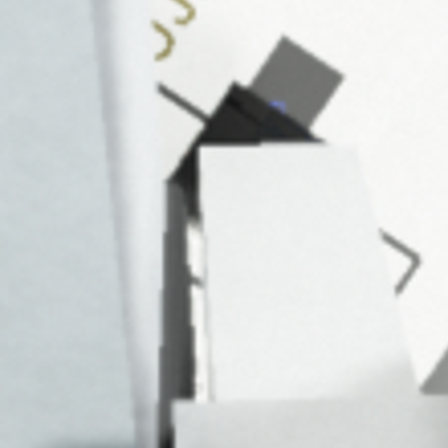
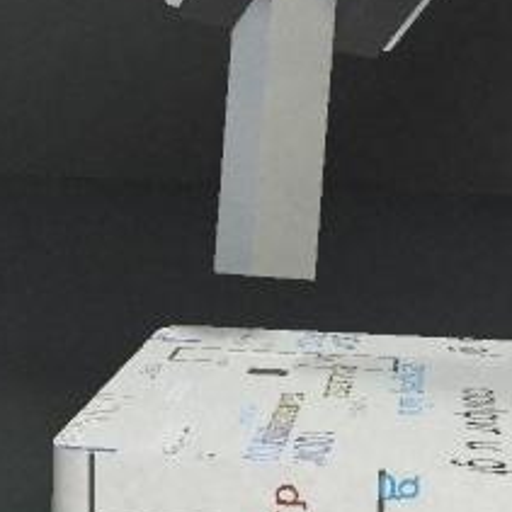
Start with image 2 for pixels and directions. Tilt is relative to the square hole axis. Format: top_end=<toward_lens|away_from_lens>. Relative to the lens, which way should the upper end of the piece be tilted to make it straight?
top_end=toward_lens

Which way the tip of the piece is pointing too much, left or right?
It points too much to the left.
